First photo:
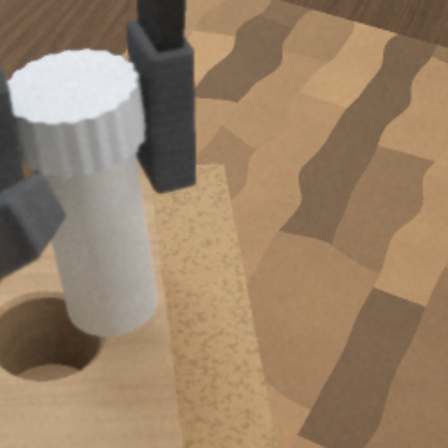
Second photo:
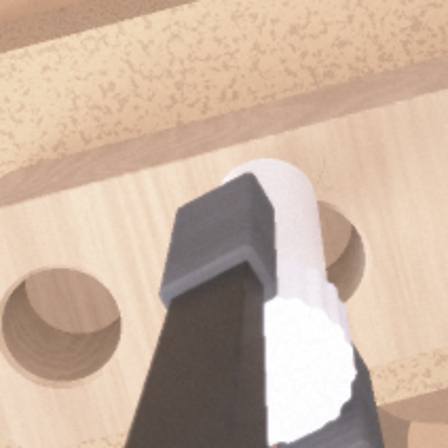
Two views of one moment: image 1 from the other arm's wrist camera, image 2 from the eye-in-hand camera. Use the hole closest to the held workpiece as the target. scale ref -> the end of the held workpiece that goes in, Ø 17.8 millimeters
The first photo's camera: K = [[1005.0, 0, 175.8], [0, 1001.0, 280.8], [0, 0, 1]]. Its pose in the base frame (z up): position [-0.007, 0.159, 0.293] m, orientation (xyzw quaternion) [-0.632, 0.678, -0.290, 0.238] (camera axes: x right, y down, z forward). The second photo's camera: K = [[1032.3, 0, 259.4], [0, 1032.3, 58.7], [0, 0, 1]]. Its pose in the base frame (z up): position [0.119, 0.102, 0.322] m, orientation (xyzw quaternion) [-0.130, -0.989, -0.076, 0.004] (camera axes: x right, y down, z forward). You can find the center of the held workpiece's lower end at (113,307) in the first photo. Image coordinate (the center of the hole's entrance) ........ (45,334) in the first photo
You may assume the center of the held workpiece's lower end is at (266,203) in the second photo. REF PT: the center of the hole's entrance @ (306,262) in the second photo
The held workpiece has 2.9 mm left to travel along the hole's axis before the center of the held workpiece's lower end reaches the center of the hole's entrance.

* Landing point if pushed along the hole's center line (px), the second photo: (265,198)
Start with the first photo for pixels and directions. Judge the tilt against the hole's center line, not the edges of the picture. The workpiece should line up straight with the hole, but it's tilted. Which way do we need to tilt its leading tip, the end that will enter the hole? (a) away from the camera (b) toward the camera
a
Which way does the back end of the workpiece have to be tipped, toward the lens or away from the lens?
Toward the lens
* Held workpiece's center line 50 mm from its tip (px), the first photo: (71,90)
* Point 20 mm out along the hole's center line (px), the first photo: (39,262)
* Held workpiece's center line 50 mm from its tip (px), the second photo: (269,367)
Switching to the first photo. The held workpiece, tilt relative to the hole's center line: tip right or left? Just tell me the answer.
Right
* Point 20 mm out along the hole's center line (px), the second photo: (315,305)
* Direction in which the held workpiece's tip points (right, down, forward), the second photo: [0.00, -0.29, 0.96]
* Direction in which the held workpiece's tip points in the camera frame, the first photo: [0.10, 0.73, 0.68]
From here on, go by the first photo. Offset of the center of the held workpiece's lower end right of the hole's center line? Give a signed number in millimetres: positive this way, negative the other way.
+13.5
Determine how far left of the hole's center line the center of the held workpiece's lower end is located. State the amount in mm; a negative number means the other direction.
-13.5
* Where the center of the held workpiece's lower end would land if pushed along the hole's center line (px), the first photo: (113,316)
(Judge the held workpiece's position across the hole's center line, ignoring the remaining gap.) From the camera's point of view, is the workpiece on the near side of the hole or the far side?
The far side.
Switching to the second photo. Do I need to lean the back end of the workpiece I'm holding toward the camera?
Yes.
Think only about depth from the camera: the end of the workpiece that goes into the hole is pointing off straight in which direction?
Toward the camera
